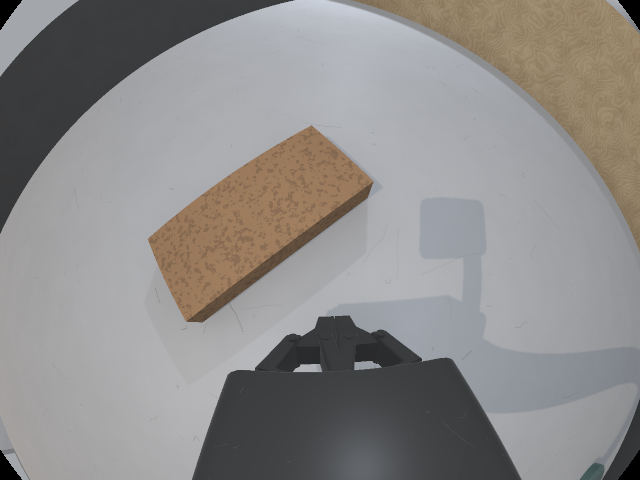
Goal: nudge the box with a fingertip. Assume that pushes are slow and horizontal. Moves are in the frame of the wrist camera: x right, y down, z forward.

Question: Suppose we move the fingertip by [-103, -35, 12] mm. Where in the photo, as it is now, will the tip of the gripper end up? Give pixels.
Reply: [173, 257]

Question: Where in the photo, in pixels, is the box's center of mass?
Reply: [255, 216]

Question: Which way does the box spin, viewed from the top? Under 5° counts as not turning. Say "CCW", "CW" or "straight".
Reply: CW
